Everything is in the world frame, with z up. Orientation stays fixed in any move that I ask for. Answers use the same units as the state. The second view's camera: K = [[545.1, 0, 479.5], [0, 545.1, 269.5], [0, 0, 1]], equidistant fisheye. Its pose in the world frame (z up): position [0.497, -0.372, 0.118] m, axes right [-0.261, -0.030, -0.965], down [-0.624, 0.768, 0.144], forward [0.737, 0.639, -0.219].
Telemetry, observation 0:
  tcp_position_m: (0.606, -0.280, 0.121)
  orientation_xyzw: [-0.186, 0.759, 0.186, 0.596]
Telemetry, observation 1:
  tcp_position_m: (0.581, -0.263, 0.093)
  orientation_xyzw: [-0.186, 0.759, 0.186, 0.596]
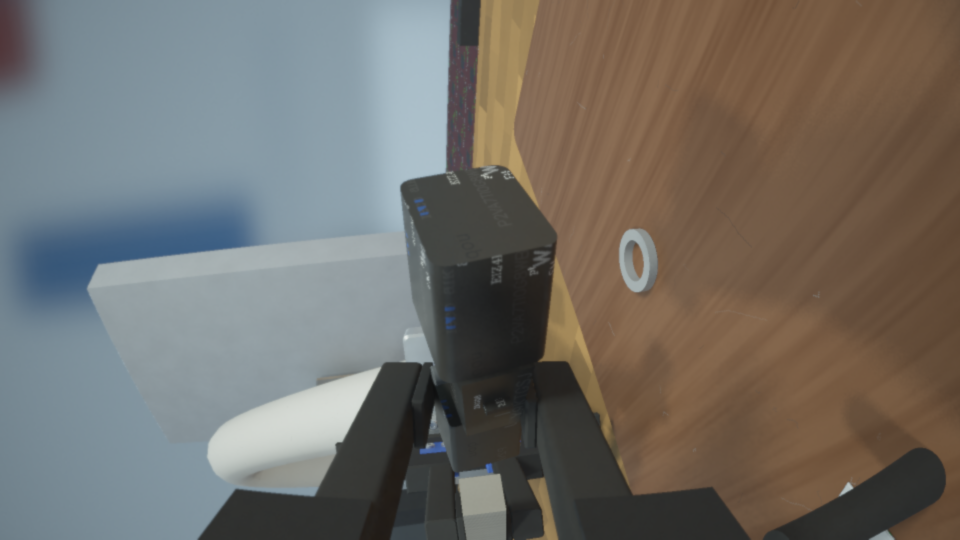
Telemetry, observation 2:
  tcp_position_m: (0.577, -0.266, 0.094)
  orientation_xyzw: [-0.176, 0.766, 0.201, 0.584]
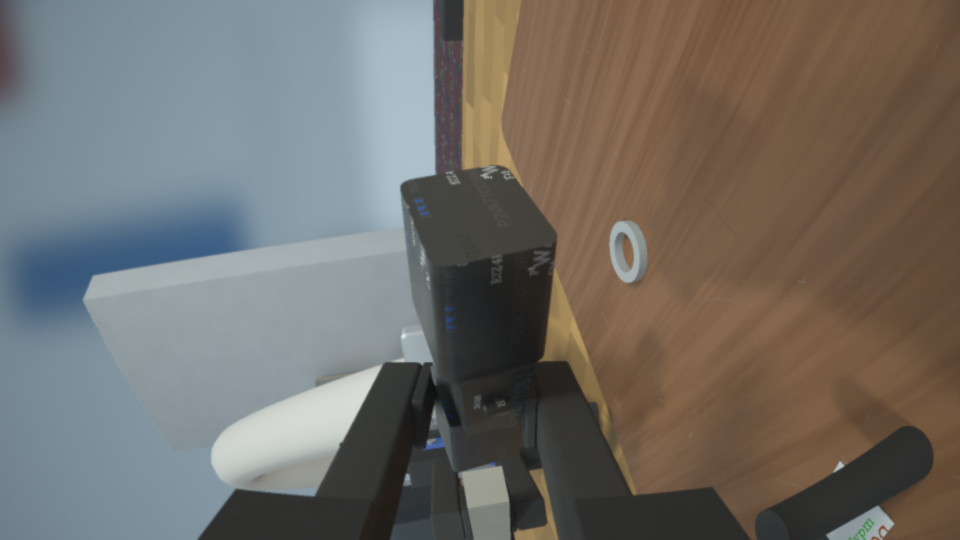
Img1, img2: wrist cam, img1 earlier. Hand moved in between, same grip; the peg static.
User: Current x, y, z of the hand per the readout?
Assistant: (0.577, -0.266, 0.094)
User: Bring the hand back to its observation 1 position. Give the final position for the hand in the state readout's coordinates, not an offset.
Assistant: (0.581, -0.263, 0.093)
